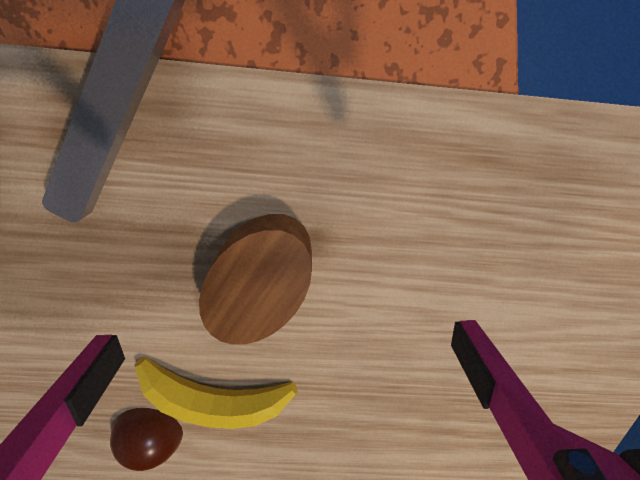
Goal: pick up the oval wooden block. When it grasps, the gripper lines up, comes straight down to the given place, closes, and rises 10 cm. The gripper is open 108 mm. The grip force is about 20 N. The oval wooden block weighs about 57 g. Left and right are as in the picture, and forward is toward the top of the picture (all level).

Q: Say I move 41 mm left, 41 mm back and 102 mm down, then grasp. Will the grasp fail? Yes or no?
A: No

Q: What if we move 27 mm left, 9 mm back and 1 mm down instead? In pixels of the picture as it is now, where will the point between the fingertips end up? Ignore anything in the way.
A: (208, 360)

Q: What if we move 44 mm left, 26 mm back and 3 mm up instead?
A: (164, 405)

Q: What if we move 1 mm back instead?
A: (288, 341)

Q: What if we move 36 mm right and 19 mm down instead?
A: (385, 303)
